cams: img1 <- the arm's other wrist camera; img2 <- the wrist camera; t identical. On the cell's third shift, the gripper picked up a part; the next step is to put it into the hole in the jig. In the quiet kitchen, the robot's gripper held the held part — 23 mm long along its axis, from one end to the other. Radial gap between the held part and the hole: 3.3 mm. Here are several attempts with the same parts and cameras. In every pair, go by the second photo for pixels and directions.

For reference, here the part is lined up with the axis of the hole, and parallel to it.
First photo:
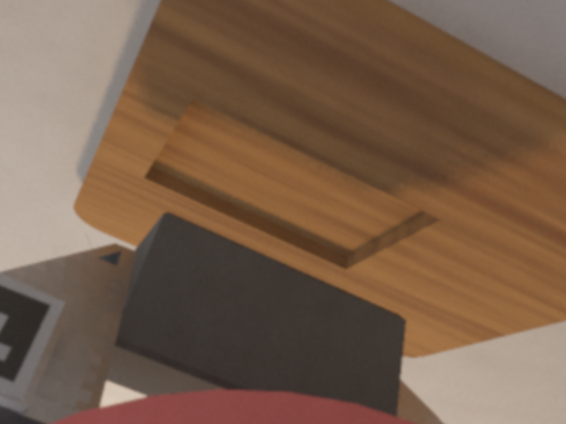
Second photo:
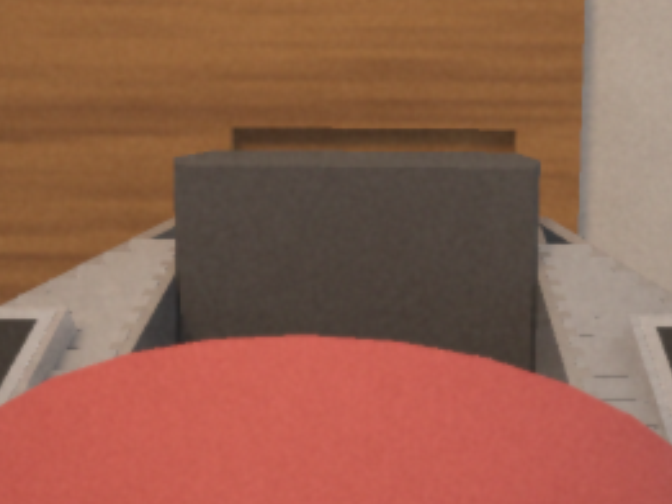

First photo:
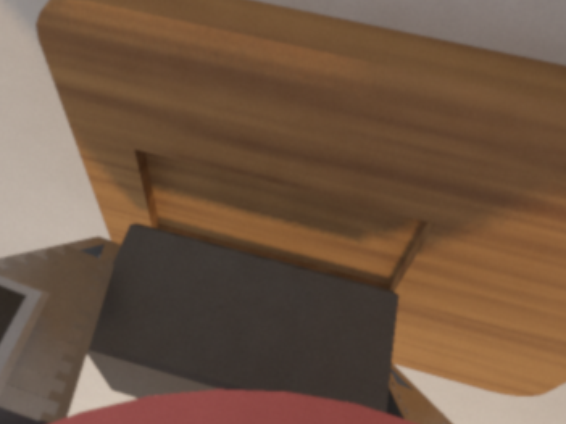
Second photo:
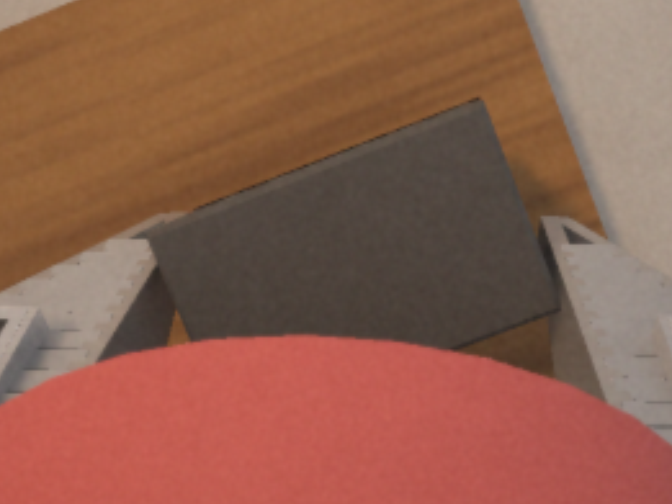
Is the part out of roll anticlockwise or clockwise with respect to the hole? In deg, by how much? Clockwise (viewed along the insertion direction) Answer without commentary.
0°
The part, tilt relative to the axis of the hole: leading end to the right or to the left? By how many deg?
0°
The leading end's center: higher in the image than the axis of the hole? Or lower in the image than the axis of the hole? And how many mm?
3 mm higher
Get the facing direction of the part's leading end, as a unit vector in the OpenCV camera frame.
[0.01, -0.08, 1.00]

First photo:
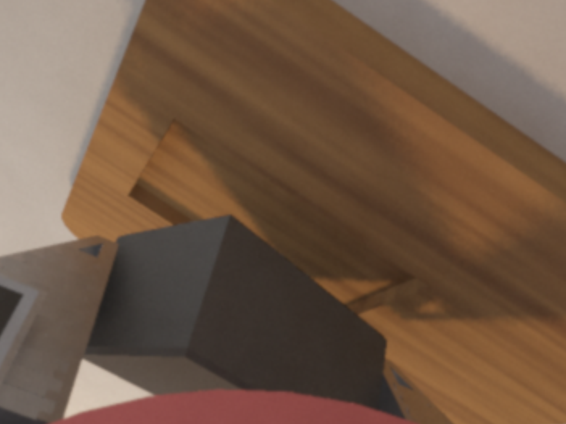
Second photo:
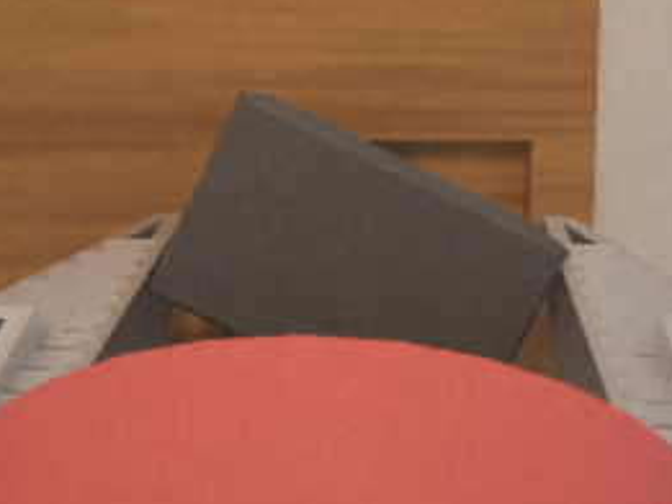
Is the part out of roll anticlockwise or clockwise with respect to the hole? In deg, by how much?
26° clockwise
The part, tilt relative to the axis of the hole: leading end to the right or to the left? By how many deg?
9° right
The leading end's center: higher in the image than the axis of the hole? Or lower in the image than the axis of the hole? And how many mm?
2 mm higher
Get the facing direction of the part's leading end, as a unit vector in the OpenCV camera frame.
[0.01, -0.08, 1.00]
